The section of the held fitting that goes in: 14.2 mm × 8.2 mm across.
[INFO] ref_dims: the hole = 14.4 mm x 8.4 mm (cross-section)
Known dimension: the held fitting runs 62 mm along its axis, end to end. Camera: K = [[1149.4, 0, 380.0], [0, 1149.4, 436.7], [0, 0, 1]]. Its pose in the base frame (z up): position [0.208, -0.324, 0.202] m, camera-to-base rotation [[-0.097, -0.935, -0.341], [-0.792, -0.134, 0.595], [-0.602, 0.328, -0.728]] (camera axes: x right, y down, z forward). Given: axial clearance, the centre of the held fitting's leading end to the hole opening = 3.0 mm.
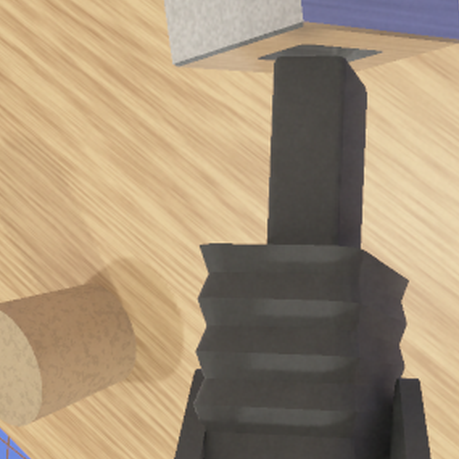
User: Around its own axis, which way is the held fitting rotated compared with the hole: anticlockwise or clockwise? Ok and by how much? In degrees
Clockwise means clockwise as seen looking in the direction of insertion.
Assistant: 31° clockwise
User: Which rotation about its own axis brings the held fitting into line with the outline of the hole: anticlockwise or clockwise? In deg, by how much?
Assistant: 31° anticlockwise
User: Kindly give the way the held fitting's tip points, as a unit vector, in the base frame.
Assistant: [0.94, 0.08, -0.33]
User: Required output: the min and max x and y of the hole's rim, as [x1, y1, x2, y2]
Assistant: [253, 43, 387, 65]
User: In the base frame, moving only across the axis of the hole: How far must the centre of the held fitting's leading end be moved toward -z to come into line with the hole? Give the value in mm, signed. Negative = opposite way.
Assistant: 3.9
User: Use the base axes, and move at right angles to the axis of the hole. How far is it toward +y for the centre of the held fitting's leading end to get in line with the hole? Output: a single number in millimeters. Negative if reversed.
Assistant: 3.2
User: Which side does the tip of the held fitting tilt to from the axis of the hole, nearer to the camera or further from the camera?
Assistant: Further
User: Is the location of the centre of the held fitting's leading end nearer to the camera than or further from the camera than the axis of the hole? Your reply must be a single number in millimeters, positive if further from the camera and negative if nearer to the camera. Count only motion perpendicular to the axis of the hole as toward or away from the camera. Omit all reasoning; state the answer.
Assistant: -5.2
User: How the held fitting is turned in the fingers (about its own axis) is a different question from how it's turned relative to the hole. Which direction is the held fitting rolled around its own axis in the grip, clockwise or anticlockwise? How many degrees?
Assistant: 14° anticlockwise
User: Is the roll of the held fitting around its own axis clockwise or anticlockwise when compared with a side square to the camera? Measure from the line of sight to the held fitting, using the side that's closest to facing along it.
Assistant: Anticlockwise
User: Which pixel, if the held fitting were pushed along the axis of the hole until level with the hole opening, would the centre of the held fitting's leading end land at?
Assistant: [319, 46]
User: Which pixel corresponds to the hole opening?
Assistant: [321, 55]
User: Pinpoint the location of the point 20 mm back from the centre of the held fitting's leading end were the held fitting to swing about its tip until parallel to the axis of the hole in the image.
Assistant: [343, 249]
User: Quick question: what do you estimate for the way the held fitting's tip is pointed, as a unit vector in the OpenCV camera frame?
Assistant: [0.04, -1.00, -0.04]
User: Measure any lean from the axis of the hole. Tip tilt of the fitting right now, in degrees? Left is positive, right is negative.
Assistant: -9°
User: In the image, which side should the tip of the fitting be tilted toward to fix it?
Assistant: Left
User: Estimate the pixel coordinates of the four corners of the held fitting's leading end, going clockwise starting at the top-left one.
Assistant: [274, 56], [343, 55], [367, 89], [304, 89]
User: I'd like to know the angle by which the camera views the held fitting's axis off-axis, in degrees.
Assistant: 75
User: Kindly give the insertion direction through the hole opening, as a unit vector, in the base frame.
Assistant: [0.98, 0.14, -0.15]
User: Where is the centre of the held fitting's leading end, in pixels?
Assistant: [322, 73]
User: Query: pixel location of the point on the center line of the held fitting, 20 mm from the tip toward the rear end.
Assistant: [315, 248]
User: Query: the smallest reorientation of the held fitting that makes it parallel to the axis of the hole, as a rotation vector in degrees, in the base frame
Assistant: [2, -10, 3]
